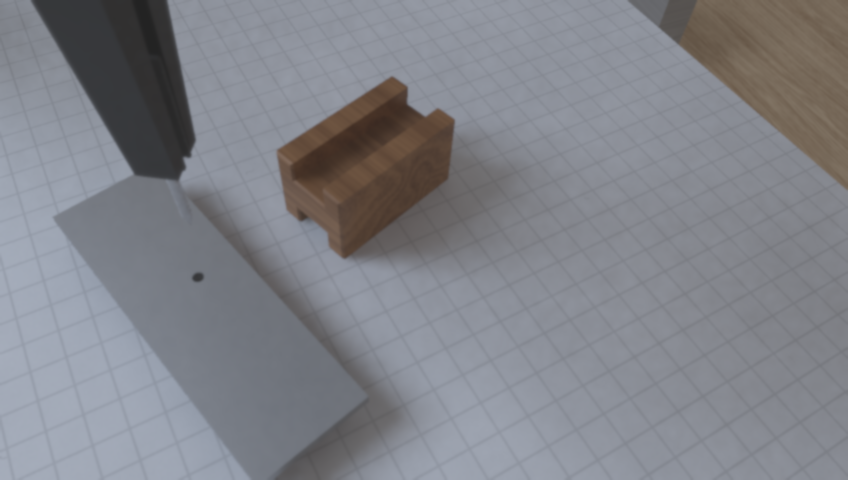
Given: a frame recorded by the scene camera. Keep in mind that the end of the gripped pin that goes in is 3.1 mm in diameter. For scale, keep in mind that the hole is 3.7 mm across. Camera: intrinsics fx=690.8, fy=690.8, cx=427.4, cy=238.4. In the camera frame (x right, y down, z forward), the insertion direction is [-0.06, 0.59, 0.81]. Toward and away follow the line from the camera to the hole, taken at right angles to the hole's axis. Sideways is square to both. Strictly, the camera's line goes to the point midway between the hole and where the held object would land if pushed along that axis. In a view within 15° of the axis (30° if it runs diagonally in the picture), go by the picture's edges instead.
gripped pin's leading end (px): (190, 224)
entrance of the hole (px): (198, 277)
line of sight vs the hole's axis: 36 degrees
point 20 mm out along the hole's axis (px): (183, 239)
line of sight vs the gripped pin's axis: 42 degrees
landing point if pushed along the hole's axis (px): (206, 266)
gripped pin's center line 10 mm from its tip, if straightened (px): (183, 202)
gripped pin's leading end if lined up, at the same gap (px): (181, 235)

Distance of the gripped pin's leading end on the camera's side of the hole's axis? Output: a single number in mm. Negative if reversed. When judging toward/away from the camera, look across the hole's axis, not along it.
-3

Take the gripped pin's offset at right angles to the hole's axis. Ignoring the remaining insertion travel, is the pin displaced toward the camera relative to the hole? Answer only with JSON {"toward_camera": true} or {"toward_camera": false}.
{"toward_camera": false}
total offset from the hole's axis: 4 mm
